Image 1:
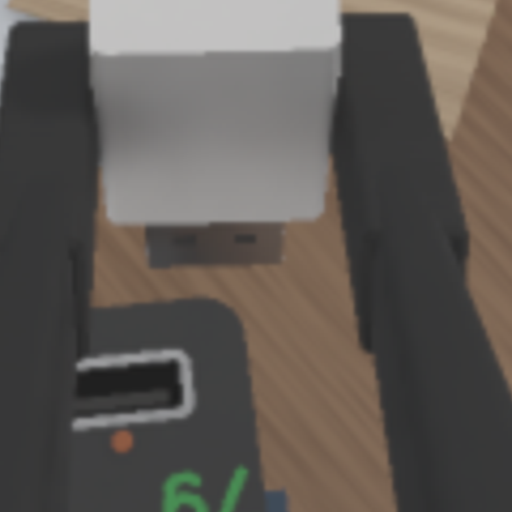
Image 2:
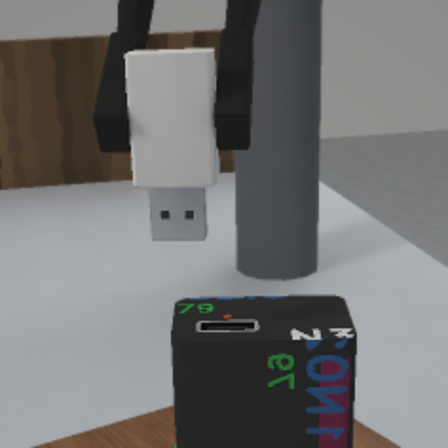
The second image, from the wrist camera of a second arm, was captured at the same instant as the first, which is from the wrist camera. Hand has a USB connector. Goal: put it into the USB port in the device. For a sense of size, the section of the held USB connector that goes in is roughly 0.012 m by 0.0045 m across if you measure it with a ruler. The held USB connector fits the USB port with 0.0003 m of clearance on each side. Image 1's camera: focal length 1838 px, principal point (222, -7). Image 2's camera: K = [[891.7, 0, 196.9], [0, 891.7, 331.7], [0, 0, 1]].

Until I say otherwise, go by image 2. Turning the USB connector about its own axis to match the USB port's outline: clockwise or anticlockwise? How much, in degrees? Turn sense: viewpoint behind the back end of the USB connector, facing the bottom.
anticlockwise, 4°

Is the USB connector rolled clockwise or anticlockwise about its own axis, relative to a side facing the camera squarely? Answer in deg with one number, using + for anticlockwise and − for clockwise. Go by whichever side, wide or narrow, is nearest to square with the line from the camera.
-8

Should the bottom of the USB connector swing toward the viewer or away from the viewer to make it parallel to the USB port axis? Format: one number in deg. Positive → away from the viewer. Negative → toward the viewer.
-1

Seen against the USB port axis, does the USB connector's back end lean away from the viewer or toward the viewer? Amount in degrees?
toward, 1°

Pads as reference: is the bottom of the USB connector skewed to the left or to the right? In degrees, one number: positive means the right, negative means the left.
0

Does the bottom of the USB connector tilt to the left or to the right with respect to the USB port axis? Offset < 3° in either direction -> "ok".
ok

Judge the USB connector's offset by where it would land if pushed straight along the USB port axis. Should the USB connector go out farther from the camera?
Yes

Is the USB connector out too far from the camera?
No
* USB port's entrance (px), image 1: (118, 389)
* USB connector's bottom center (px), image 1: (214, 244)
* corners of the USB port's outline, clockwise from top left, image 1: (52, 371), (179, 358), (184, 407), (55, 421)
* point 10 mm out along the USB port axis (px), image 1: (112, 351)
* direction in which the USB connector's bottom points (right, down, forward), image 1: [0.00, 0.55, 0.84]
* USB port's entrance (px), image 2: (227, 326)
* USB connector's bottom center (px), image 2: (179, 237)
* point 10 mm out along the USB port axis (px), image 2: (226, 285)
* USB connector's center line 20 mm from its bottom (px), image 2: (174, 146)
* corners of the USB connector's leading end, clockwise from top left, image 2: (154, 234), (207, 233), (206, 240), (151, 240)
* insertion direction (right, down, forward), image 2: [0.03, 0.92, 0.39]
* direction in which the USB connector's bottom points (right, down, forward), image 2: [0.04, 0.92, 0.39]
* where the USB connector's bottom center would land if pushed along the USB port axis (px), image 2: (183, 333)
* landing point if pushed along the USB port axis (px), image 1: (216, 342)
